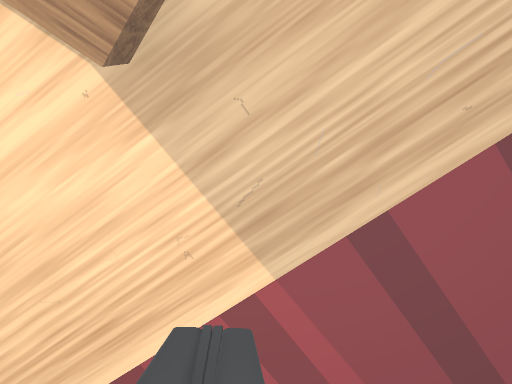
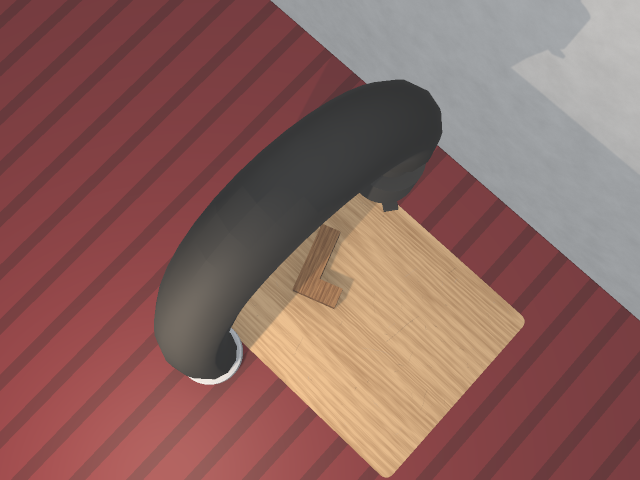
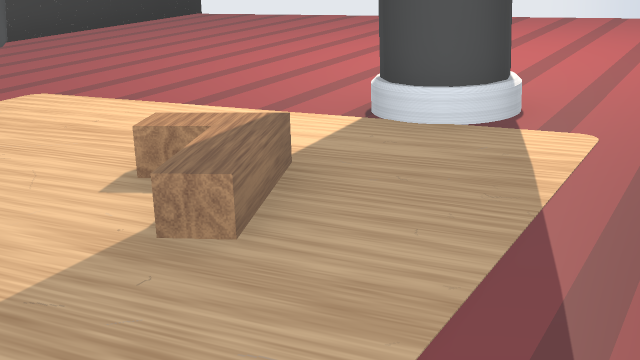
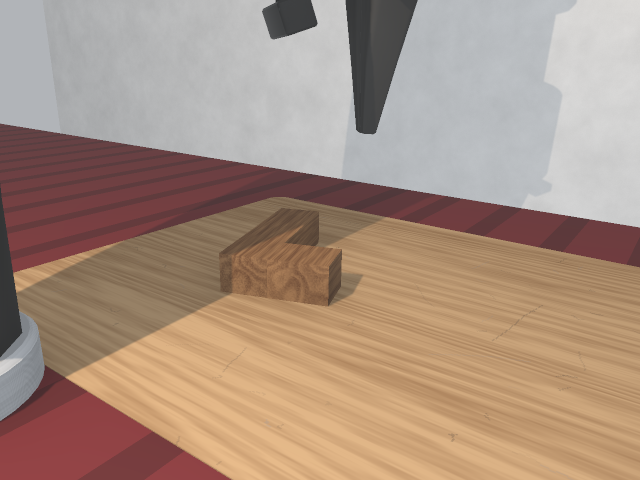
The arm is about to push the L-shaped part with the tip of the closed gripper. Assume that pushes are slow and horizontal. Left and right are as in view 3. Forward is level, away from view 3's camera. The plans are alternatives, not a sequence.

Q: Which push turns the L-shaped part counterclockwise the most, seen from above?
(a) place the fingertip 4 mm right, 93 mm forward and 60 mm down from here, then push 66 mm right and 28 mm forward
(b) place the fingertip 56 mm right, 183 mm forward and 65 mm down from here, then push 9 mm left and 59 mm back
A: (a)

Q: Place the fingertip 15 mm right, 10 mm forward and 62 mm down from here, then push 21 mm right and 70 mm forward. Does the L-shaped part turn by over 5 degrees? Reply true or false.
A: false

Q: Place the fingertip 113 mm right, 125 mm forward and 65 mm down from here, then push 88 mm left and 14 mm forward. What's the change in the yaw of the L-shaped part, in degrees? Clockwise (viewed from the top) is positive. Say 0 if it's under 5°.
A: -47
